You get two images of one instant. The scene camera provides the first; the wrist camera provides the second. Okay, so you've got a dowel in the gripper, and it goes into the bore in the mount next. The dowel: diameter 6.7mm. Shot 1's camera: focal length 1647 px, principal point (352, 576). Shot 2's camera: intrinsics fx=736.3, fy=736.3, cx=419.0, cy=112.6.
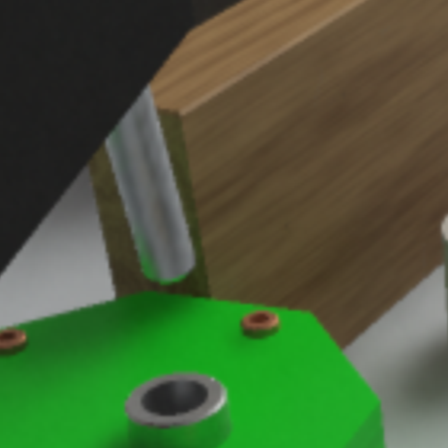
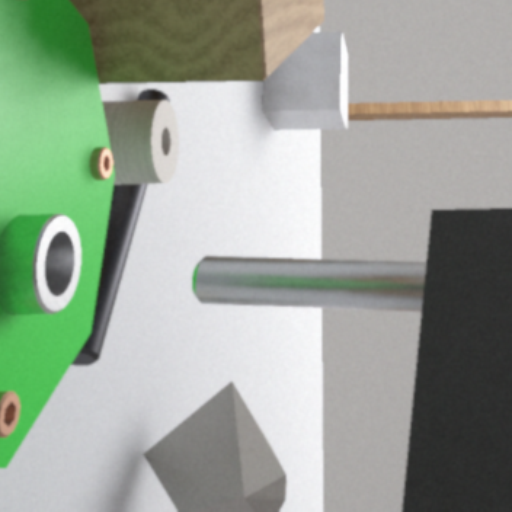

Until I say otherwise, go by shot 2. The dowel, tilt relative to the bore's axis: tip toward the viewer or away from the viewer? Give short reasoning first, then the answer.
If it were straight, the dowel would be seen about 74° from end-on
It's seen about 68° from end-on
Its rear end leans 74 - 68 = 6° toward the viewer, so its tip points away from the viewer
So: away

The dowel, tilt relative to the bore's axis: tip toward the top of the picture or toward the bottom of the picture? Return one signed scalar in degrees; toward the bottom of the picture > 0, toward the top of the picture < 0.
-3

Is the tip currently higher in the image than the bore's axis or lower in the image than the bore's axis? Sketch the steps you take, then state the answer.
Tip at (198, 279), bore at (60, 263)
Gap along the axis ≈ 18.7 mm
Pushed straight in, it lands at (64, 282)
Its miss has a component of 19.2 px toward the bottom of the picture
Scale that way ≈ 7.39 px/mm
Offset = 19.2 / 7.39 = 2.6 mm
So: lower

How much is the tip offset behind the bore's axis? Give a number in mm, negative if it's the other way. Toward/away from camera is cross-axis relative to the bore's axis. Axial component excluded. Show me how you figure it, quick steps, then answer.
Shot 2: tip at (198, 279), bore at (60, 263)
Shot 1: tip at (171, 272), bore at (174, 397)
Let g be the gap along the axis, d the offset away from shot 2's camera, and s the offset downward in shot 2
s ≈ 2.6 mm
In shot 2 it looks 17.6 mm out along the axis: 0.91 g + 0.42 d - 0.01 s = 17.6
In shot 1 it looks 2.4 mm across the axis (right is positive): 0.92 d + 0.38 s = 2.4
Solving: g = 18.7 mm, d = 1.5 mm
So: 1.5
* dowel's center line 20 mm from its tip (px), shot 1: (130, 126)
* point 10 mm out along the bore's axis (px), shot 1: (162, 330)
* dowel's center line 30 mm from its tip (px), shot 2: (411, 286)
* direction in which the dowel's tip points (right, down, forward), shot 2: [-0.99, -0.01, 0.10]
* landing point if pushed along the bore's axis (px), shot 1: (194, 401)
